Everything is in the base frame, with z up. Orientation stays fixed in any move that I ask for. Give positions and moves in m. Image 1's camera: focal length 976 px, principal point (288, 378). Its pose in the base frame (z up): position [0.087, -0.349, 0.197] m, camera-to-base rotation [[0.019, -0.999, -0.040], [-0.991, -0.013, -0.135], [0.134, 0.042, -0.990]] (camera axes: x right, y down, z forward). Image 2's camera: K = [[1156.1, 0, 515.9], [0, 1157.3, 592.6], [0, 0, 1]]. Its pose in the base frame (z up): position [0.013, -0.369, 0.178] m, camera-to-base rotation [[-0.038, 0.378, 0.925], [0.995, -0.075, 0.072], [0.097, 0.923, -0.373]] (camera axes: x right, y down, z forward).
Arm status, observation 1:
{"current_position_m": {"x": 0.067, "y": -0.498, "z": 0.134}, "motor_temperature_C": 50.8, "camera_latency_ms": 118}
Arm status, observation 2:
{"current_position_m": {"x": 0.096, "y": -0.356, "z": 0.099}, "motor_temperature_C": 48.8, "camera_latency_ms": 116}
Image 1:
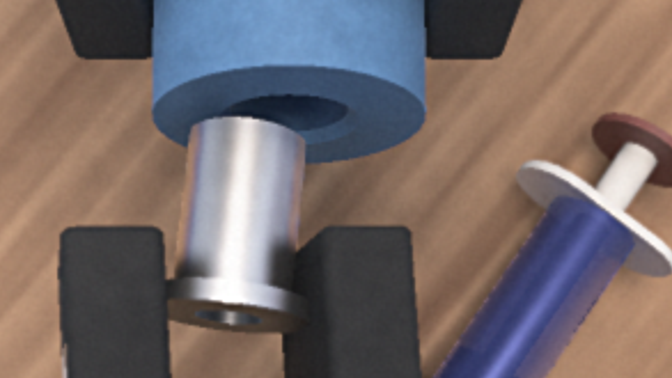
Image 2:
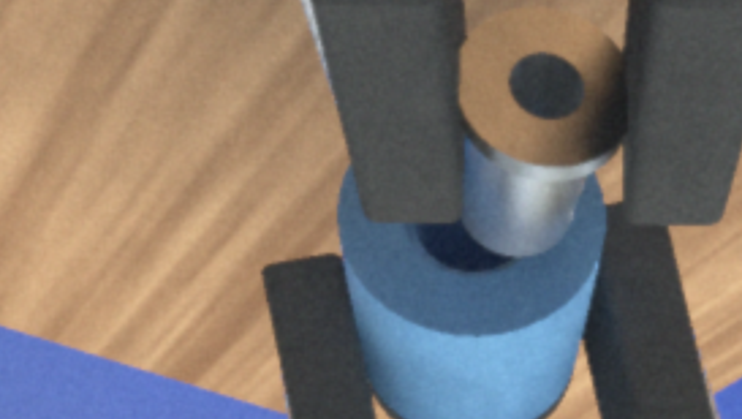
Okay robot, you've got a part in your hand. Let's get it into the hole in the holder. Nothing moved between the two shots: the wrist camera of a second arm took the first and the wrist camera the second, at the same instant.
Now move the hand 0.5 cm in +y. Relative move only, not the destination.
{"x": 0.000, "y": 0.005, "z": 0.000}

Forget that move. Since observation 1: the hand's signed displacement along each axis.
{"x": 0.029, "y": 0.142, "z": -0.035}
